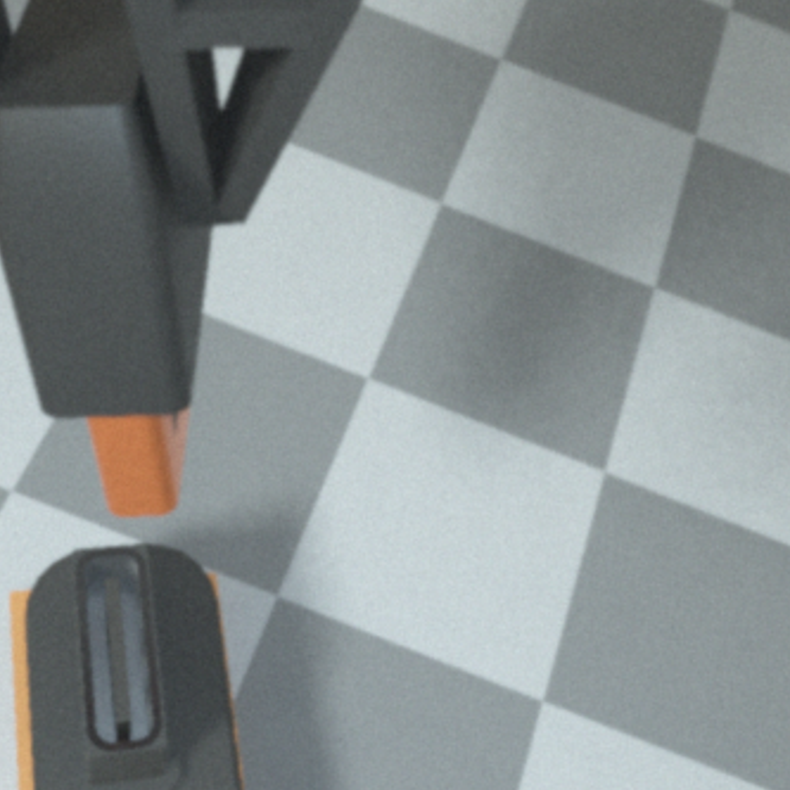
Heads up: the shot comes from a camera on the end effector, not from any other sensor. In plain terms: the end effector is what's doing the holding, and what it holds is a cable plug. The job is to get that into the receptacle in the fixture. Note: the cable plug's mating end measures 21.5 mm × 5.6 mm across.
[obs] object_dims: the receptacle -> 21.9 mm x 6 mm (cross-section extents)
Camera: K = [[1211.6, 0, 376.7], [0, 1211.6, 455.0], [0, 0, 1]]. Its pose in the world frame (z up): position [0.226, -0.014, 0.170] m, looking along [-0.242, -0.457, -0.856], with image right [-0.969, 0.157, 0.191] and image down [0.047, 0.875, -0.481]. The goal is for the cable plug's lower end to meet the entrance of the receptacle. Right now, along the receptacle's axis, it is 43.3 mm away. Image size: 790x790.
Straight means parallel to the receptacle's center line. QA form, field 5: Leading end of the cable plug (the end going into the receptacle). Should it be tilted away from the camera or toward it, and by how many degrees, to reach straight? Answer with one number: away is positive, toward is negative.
17°

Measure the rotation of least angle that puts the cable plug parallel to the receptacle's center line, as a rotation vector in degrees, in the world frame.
[-18, -8, 0]

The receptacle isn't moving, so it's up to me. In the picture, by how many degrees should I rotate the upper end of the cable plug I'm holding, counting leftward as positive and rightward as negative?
-10°

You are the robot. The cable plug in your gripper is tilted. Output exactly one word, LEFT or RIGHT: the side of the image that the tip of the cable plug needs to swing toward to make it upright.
LEFT

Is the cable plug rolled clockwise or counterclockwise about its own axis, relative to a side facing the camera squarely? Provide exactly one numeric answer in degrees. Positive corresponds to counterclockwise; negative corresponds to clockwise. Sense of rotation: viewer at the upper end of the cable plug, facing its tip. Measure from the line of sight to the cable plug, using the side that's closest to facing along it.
-13

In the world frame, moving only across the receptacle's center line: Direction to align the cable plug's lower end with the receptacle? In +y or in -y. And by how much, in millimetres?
3 mm +y

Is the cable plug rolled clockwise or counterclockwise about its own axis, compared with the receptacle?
clockwise

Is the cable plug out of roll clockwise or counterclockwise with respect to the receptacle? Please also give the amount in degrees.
11° clockwise

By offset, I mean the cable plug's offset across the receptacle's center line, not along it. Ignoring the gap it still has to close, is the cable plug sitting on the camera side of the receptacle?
No

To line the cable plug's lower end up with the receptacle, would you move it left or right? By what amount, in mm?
3 mm left

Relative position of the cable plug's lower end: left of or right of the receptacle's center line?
right

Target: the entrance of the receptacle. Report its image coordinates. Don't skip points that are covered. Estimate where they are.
x=117, y=645

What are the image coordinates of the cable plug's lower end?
x=155, y=424

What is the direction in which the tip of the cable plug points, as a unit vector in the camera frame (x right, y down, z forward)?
[0.01, 0.72, 0.70]

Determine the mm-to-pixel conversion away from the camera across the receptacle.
8.5

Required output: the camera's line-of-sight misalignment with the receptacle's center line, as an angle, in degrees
20

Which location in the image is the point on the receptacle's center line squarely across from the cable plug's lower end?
x=121, y=461

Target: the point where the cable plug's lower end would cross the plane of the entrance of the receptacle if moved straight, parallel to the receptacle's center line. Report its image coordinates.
x=142, y=615
